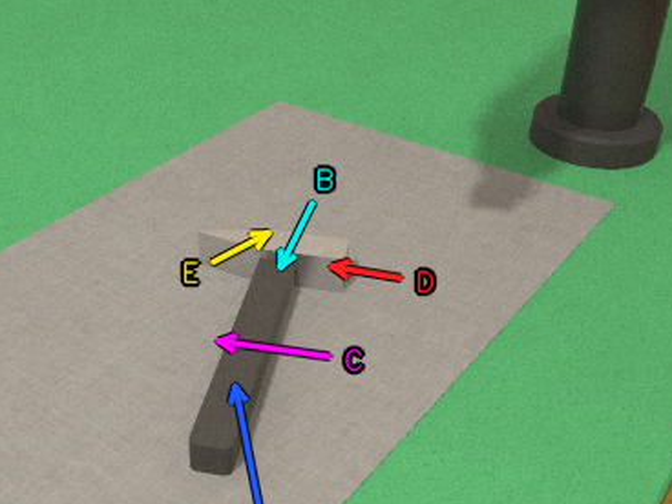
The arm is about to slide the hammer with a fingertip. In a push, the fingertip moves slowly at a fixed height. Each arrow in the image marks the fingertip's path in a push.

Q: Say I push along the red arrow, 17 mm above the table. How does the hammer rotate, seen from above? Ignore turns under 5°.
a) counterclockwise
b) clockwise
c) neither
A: c
